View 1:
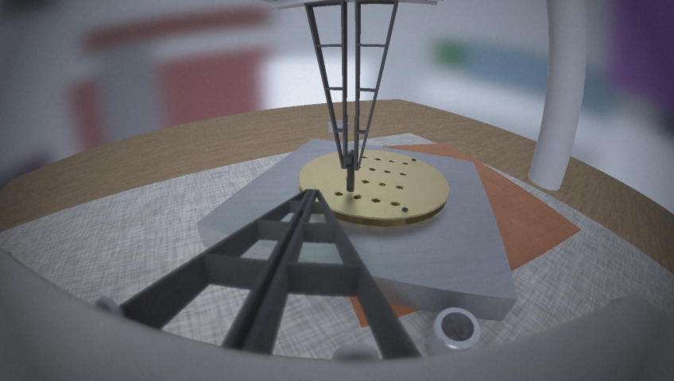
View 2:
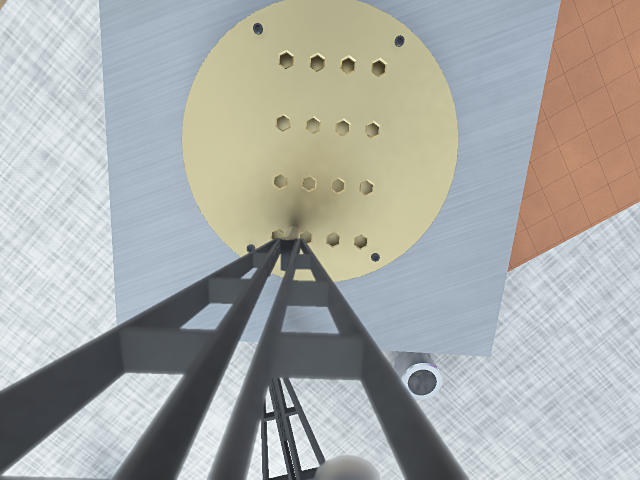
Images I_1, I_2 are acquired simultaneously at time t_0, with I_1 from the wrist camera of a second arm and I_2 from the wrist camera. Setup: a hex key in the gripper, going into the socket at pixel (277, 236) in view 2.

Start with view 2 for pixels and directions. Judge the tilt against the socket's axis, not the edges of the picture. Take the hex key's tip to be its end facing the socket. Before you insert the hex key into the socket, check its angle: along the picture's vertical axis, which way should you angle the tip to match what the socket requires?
Down
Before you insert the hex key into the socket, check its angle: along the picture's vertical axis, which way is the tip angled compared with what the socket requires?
Up
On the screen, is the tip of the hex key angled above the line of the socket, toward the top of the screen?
Yes
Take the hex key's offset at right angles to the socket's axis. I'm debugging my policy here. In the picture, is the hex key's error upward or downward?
Upward
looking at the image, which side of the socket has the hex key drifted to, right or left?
right
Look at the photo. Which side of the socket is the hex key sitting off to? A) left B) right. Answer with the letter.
B
